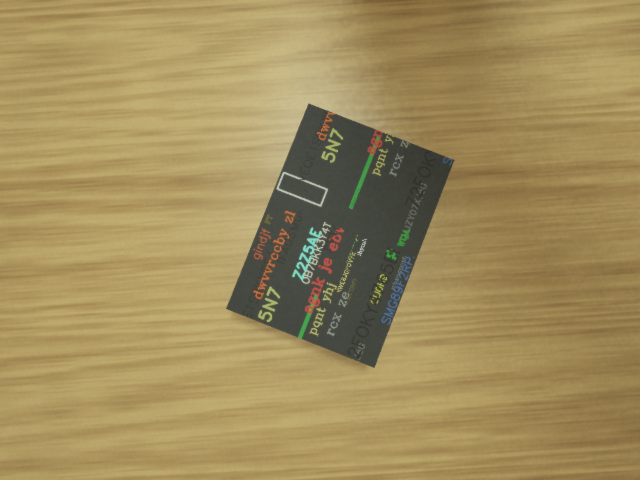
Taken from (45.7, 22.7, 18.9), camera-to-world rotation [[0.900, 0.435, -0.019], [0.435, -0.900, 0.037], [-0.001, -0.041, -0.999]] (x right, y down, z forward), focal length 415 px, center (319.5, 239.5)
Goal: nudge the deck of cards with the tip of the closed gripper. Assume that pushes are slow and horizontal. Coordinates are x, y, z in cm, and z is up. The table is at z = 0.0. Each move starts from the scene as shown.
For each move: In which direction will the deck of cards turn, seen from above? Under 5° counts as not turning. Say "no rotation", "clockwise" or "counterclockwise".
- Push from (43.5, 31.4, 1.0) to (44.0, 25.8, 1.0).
counterclockwise
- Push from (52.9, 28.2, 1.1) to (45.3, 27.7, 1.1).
counterclockwise
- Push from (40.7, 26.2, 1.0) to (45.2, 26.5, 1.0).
clockwise
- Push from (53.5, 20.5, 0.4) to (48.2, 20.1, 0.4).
clockwise
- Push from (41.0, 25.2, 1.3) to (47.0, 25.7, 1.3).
clockwise
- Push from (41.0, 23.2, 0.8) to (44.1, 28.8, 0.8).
clockwise
